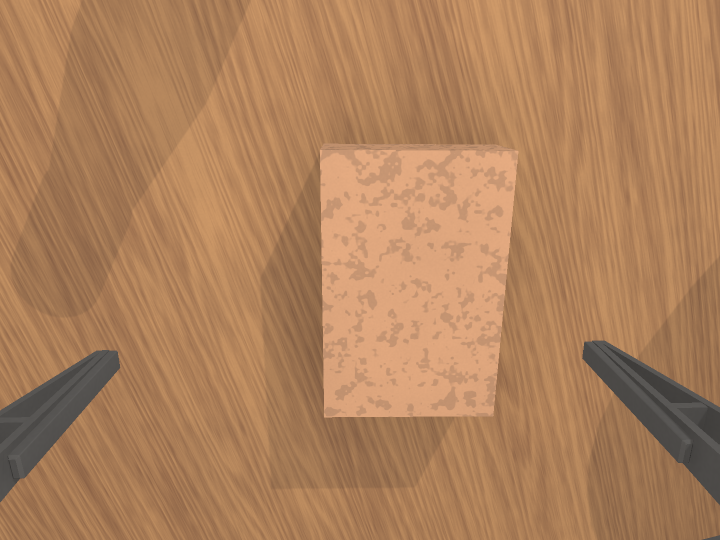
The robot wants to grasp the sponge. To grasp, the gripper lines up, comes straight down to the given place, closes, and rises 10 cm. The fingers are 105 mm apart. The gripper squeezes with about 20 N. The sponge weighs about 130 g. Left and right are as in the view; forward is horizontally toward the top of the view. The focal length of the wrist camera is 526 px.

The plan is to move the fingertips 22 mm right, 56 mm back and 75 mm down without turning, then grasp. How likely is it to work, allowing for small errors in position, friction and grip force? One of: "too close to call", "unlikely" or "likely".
too close to call
